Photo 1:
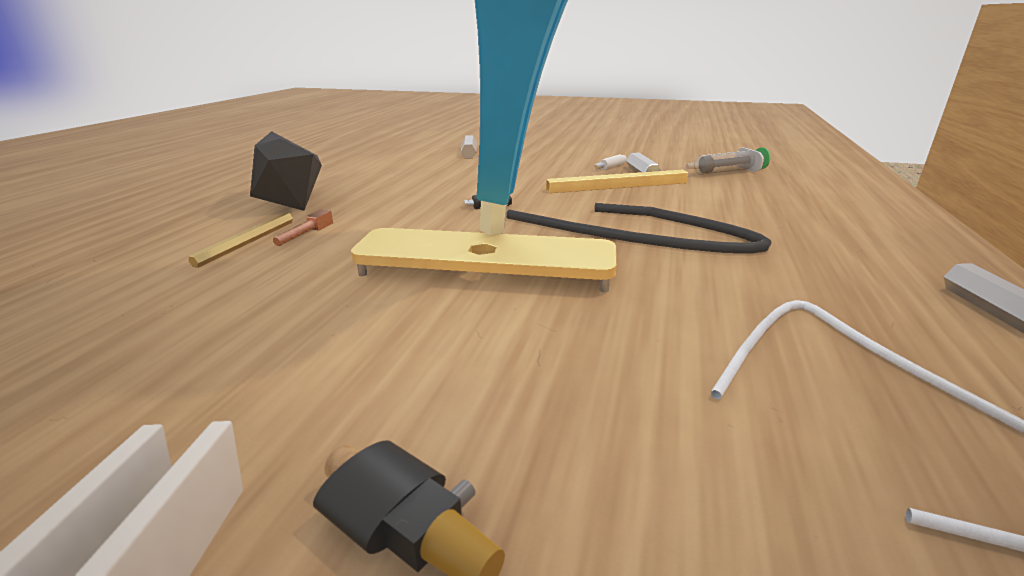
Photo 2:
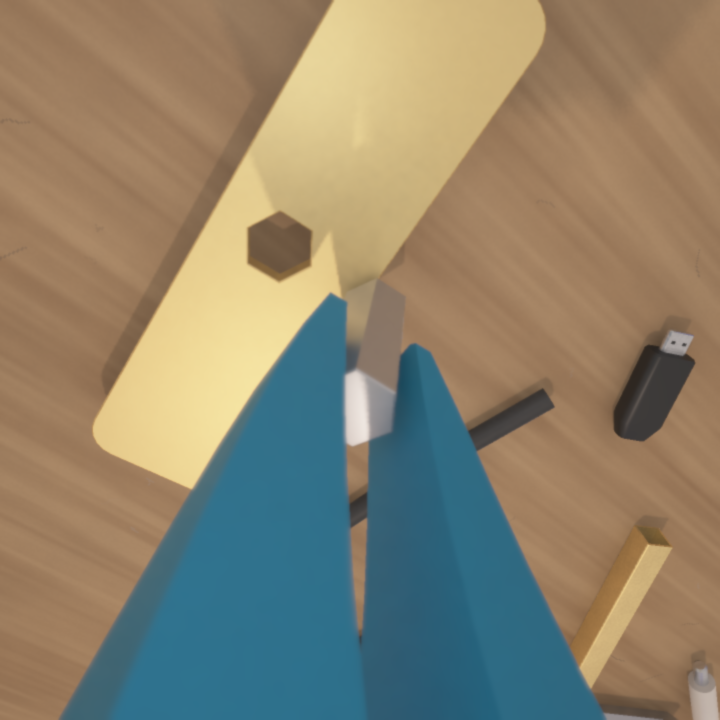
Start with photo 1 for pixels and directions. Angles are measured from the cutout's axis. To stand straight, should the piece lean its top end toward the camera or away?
away

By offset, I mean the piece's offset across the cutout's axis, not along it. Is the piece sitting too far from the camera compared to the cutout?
Yes

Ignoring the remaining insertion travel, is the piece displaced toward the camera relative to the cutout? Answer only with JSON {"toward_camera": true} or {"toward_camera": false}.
{"toward_camera": false}

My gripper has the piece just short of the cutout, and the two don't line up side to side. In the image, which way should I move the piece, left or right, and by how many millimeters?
Left, 6.1 mm

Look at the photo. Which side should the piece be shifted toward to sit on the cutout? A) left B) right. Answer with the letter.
A

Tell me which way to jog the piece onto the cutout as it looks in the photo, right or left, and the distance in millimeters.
Left, 6.1 millimeters

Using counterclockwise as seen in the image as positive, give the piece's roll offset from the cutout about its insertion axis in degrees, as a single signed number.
2

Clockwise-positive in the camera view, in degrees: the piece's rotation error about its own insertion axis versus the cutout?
-2°

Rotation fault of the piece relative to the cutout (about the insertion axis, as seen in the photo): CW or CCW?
CCW

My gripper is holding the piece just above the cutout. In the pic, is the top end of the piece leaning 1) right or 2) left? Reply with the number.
1

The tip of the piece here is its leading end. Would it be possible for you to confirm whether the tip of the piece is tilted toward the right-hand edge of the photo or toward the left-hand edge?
It is tilted toward the left-hand edge.
